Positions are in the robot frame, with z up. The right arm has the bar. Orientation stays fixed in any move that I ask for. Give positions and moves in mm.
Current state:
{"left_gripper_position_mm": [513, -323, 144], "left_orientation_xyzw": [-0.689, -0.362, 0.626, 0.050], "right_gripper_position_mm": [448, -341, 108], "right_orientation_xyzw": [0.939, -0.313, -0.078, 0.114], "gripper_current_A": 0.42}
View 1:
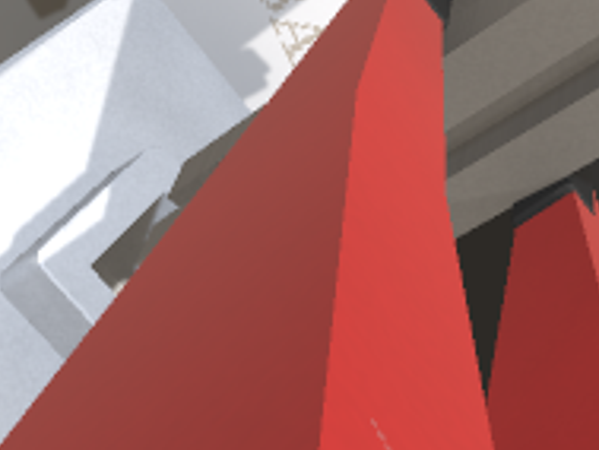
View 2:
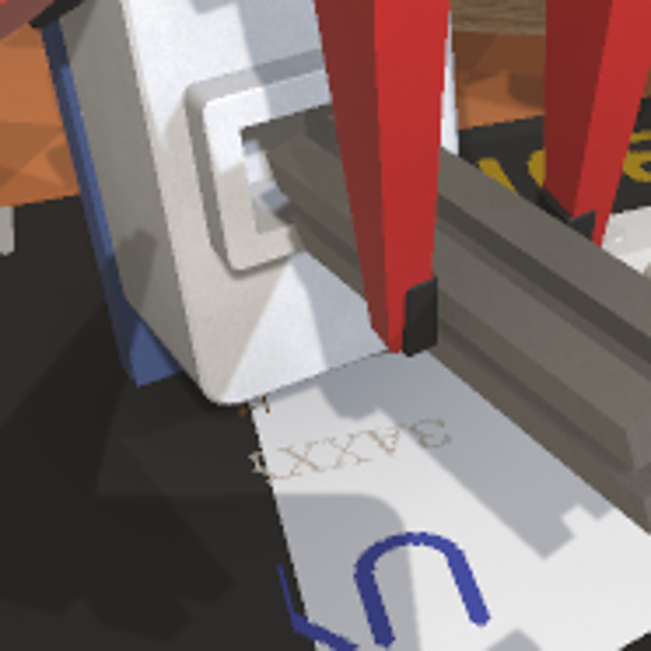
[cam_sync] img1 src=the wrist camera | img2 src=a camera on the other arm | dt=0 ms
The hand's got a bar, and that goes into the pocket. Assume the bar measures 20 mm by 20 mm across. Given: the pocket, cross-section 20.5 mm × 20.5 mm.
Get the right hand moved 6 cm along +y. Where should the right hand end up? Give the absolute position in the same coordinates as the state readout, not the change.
[448, -281, 108]
